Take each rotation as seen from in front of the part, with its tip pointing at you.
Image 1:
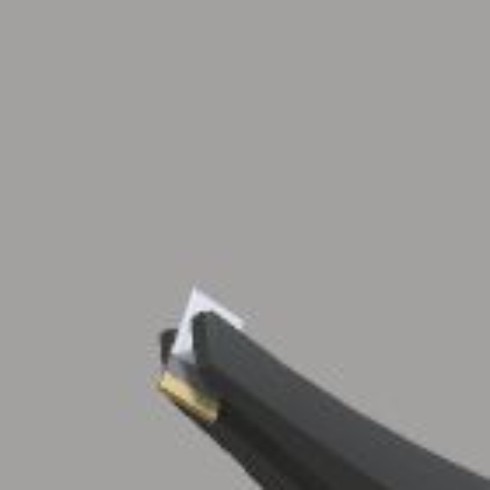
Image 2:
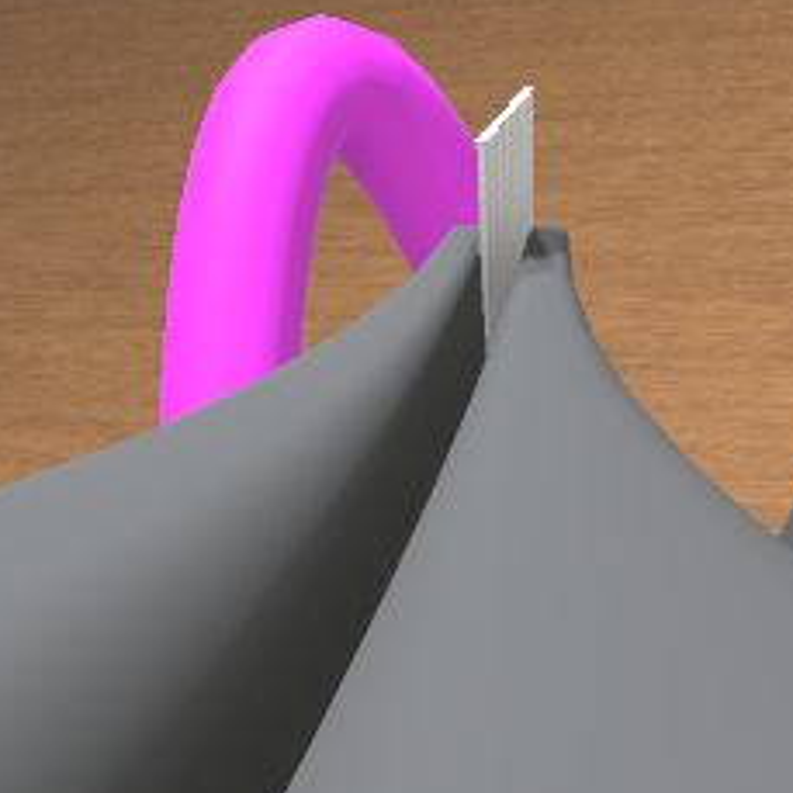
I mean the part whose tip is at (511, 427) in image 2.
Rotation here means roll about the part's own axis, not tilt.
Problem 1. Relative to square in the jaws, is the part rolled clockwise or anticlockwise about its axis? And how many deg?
22° anticlockwise

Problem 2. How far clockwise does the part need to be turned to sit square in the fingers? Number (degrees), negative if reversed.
22
